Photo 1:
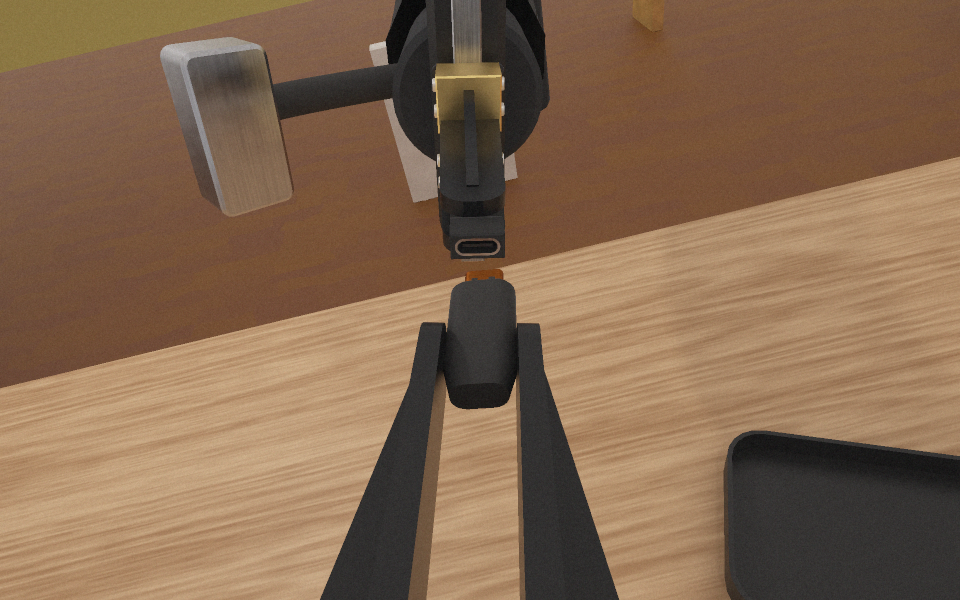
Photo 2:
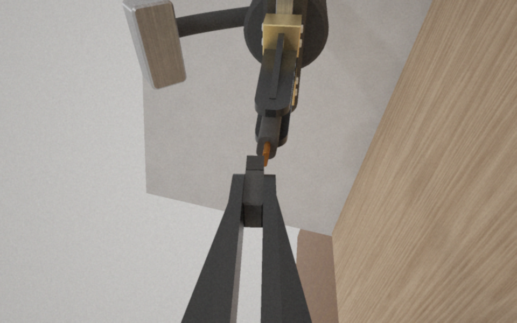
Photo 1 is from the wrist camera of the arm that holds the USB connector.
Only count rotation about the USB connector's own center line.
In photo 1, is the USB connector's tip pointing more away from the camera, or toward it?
Away

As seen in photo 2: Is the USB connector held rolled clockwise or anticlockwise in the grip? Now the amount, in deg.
Clockwise, 7 degrees
